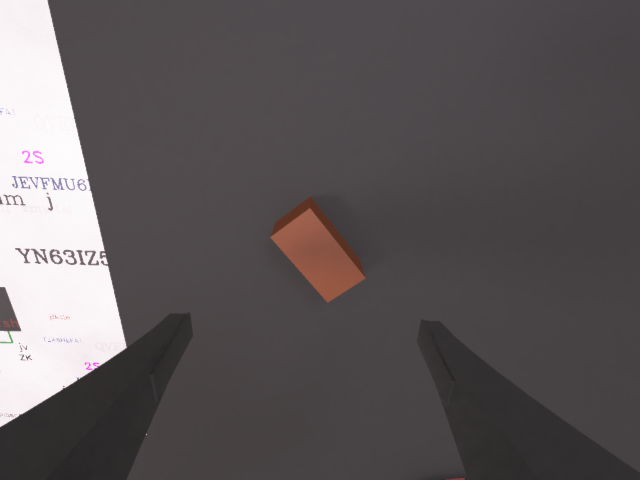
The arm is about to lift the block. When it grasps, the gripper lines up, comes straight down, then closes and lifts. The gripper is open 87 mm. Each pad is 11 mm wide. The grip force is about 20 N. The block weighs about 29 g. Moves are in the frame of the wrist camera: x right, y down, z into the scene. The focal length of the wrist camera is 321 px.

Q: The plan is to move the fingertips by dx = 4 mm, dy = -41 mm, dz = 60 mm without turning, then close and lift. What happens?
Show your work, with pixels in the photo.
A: Open fingertips: (241, 224) and (393, 229)
Their height above the table: 10 mm
Way in: clear.
The fingers overlap it by 14 mm from their tips.
Width at the pads: 36 mm
Once gripped, the pads press on it about 10° from head-on.
Weight: about 29 g
Center of mass: (319, 249), 16 mm horizontally from the middle of where it's gripped
The pads can hold that.
Answer: It's held firmly, and lifts cleanly.
